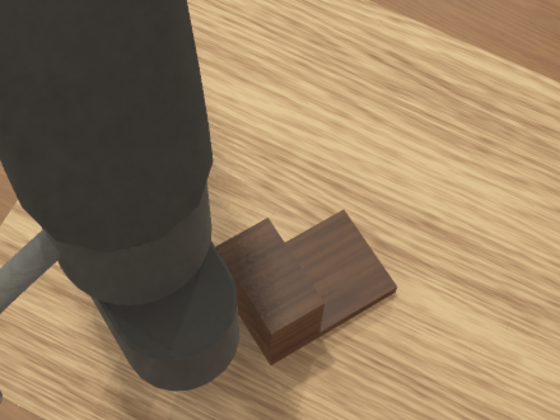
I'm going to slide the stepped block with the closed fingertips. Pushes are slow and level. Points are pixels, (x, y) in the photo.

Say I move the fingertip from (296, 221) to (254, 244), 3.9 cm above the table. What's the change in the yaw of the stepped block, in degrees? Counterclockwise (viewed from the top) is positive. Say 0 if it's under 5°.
18
